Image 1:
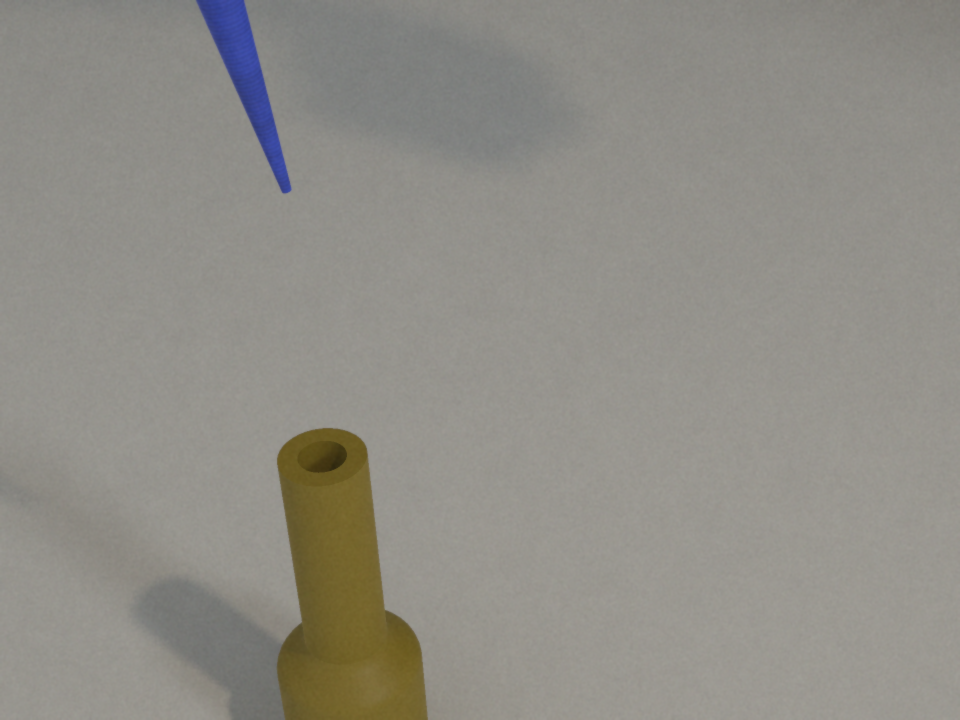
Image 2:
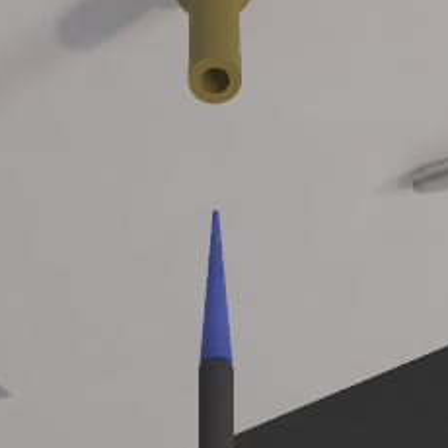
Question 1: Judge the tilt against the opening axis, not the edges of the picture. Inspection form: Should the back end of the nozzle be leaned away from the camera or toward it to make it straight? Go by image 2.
The back end should be leaned 10° toward the camera.
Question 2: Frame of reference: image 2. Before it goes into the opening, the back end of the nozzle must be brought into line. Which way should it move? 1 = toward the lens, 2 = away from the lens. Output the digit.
1
